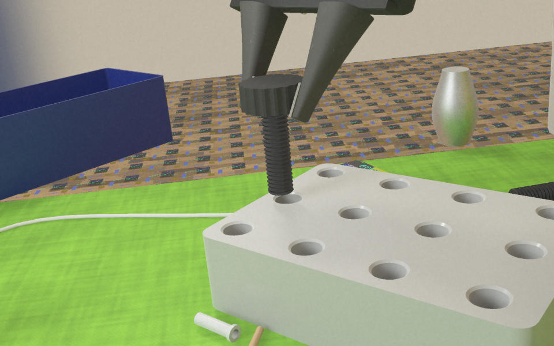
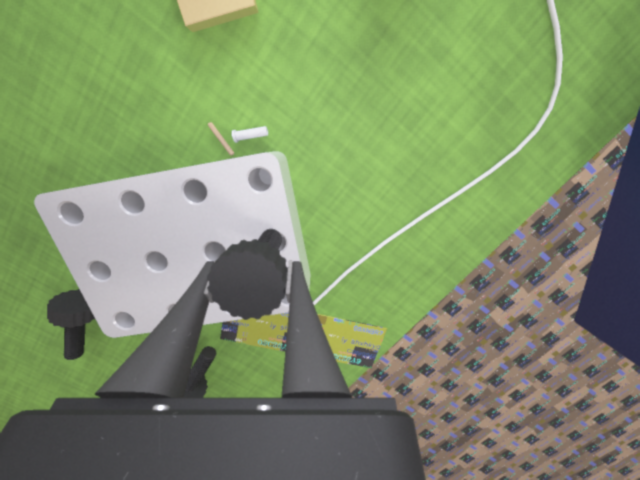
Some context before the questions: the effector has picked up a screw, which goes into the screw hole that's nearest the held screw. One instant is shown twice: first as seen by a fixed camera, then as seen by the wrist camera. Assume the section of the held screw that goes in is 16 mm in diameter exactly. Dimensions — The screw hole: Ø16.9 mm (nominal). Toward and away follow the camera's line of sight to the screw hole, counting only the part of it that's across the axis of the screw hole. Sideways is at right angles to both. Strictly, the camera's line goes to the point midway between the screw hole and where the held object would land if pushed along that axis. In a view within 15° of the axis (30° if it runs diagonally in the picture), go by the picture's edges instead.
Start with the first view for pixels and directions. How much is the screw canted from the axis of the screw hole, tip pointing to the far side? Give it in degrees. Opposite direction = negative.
0

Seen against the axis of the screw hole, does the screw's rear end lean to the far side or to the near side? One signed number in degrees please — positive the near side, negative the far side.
0

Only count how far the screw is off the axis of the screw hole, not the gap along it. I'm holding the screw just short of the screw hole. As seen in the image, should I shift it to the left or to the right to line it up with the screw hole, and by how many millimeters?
To the right, 4.2 mm

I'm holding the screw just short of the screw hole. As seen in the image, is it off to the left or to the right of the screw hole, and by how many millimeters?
To the left, 4.2 mm

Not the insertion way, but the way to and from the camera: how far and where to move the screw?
4.7 mm farther from the camera
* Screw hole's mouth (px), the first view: (288, 197)
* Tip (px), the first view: (280, 191)
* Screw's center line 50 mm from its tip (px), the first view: (274, 112)
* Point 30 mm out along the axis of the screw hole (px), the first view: (284, 152)
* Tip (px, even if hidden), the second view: (271, 238)
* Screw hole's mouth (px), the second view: (274, 242)
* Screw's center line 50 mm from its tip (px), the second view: (255, 269)
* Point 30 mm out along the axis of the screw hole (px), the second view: (267, 259)
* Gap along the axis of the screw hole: 0.0068 m
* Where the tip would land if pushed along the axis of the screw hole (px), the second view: (273, 235)
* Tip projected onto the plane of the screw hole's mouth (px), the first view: (281, 201)
